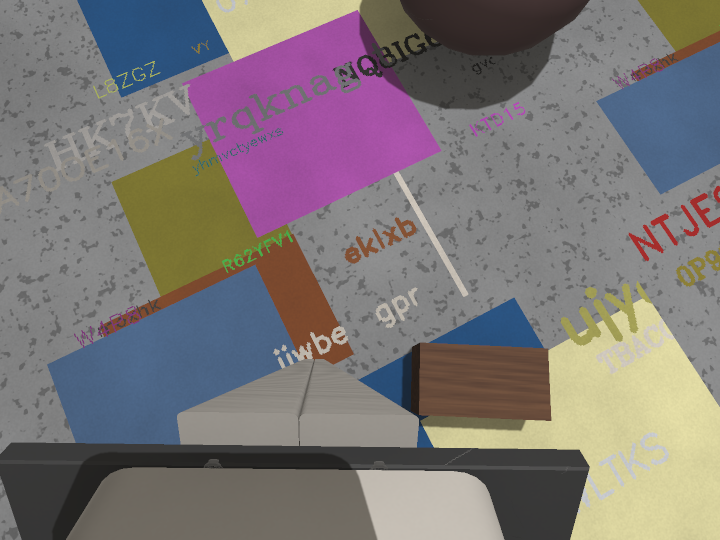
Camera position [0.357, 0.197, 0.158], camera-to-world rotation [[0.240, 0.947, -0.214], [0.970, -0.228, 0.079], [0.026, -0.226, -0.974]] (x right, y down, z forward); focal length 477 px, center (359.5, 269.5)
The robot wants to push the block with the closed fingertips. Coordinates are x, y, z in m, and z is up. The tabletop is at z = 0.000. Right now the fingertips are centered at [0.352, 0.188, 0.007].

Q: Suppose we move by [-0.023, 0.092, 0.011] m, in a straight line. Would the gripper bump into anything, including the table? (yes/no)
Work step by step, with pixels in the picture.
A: Path of the gripper's tip: [314, 374] to [584, 229]
Height above the table: 0.007 m to 0.018 m
After 0.021 m, a finger hits the block at [419, 413].
Answer: yes
